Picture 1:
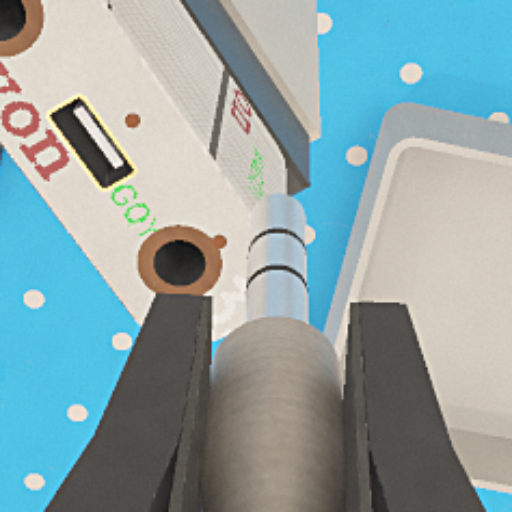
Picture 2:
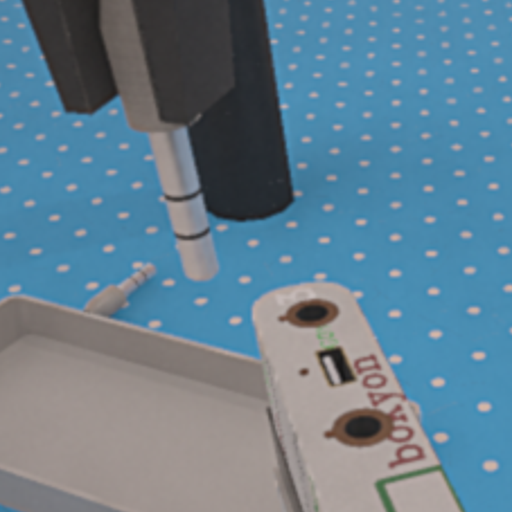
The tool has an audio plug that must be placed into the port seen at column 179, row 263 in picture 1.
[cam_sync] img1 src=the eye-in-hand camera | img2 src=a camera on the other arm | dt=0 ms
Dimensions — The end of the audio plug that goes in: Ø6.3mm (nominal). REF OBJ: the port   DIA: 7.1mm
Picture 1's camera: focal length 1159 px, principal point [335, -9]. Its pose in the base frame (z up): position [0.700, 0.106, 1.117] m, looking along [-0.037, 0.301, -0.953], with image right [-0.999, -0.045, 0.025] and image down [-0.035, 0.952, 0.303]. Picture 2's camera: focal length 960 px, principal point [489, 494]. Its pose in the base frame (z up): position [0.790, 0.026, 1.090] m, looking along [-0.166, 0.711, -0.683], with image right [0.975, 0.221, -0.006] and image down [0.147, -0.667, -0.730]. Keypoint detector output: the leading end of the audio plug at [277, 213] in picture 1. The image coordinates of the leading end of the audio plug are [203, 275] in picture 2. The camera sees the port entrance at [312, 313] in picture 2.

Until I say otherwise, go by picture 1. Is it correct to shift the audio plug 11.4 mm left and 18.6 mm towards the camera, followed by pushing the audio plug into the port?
No. That move goes the wrong way. Move the audio plug 11.4 mm left and 18.6 mm away from the camera. Then push it straight in.

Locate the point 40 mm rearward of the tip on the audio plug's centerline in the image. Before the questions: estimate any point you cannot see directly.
[274, 445]

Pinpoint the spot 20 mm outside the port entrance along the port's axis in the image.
[162, 351]

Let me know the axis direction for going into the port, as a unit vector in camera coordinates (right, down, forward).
[-0.02, -0.30, 0.95]

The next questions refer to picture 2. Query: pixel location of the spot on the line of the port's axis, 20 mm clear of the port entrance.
[299, 227]

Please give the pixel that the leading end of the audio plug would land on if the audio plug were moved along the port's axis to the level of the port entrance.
[221, 351]

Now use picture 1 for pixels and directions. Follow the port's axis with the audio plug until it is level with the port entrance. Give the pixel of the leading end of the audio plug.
[280, 148]

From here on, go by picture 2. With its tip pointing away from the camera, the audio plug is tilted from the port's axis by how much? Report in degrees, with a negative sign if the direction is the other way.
0
